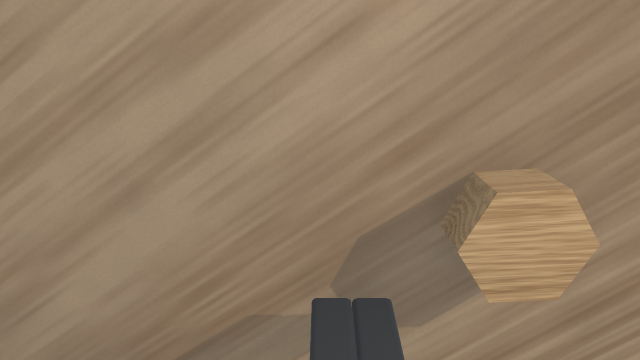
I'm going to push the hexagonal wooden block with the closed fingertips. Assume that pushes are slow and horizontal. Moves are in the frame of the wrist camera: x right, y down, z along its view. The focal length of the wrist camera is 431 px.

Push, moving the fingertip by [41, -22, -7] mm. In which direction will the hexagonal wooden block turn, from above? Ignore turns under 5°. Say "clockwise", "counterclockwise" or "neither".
neither
